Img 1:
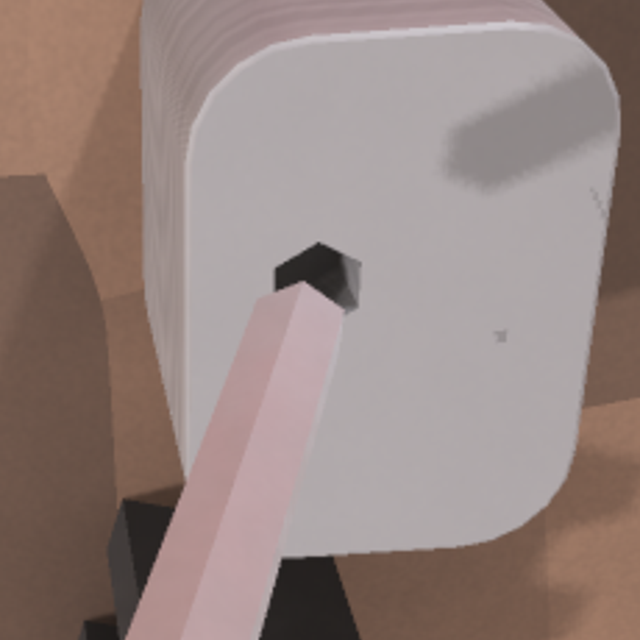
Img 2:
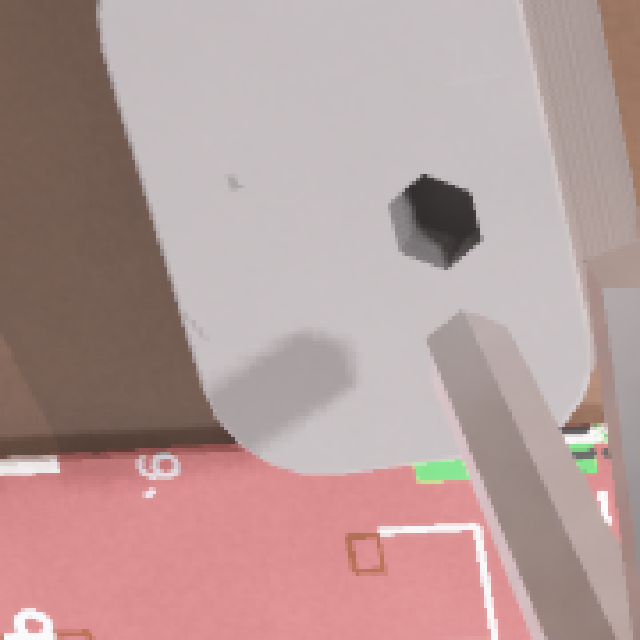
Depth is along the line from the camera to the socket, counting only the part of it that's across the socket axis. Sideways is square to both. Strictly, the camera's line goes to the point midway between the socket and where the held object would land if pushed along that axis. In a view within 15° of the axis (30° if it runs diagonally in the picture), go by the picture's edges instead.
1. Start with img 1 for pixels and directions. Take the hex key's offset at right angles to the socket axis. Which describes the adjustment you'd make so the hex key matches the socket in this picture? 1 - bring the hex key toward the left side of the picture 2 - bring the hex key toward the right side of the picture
2
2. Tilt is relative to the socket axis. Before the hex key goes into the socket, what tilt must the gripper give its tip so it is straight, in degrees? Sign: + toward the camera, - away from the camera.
+7.8°
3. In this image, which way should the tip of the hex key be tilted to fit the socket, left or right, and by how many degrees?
Left, 15.9 degrees
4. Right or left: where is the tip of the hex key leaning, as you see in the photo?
right
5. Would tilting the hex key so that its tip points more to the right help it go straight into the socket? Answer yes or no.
no
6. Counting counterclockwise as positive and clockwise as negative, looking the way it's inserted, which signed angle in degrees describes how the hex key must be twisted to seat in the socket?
4.4°
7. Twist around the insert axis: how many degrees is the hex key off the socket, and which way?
4.4°, clockwise
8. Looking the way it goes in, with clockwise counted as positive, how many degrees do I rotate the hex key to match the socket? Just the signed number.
-4.4
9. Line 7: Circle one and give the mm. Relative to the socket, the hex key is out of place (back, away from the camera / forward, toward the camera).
Forward, toward the camera, 6.1 mm
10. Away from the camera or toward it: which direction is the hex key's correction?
Away from the camera.
